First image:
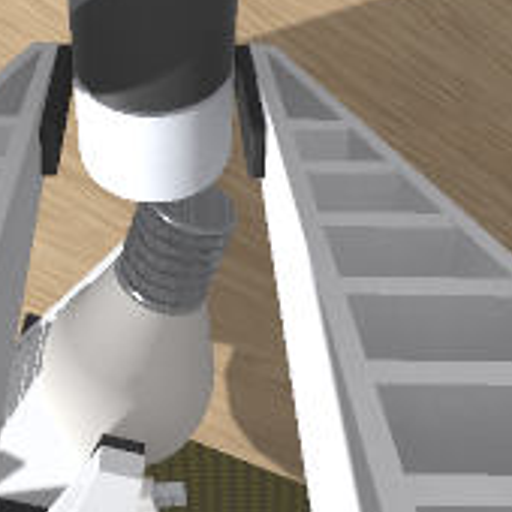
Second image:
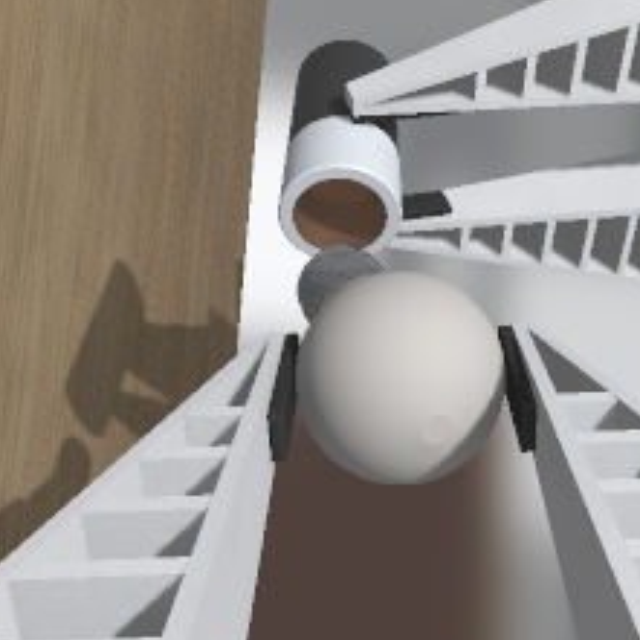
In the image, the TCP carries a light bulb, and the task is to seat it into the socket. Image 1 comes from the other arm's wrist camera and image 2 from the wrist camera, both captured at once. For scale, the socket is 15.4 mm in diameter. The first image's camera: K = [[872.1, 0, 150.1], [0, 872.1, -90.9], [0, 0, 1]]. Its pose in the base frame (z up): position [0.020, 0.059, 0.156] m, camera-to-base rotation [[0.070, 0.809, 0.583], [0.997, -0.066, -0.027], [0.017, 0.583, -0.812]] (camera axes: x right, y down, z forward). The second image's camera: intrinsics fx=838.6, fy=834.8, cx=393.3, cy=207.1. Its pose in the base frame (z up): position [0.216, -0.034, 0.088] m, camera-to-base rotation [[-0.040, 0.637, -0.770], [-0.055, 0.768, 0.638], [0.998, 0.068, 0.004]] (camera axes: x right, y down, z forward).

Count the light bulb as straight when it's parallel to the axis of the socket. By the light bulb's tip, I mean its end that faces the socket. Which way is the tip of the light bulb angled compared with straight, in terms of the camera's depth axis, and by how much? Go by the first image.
Away from the camera, 17.3°

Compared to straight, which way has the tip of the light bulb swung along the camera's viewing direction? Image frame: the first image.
Away from the camera

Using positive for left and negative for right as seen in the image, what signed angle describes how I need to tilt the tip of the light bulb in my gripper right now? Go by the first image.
18.5°

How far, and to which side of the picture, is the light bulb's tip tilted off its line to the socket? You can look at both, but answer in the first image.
18.5° to the right

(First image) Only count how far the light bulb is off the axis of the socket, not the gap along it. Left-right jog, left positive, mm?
5.0 mm
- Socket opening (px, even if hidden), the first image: (155, 143)
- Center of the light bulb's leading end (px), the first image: (192, 198)
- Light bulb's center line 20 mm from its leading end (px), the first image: (148, 312)
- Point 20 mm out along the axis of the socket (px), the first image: (157, 239)
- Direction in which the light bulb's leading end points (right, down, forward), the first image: [0.31, -0.92, -0.25]
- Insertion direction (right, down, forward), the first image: [-0.02, -0.85, -0.53]
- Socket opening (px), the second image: (340, 217)
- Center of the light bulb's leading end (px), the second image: (339, 285)
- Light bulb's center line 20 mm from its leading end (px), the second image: (376, 340)
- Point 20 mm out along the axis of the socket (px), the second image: (336, 301)
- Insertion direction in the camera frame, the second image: [-0.02, -0.60, 0.80]
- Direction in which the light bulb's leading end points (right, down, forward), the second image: [-0.31, -0.29, 0.91]
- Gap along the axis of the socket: 10.9 mm
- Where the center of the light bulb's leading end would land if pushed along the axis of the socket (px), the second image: (341, 241)
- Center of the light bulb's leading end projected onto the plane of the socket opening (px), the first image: (193, 143)

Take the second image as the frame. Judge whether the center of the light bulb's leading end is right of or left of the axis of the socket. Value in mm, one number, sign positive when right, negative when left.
0.3
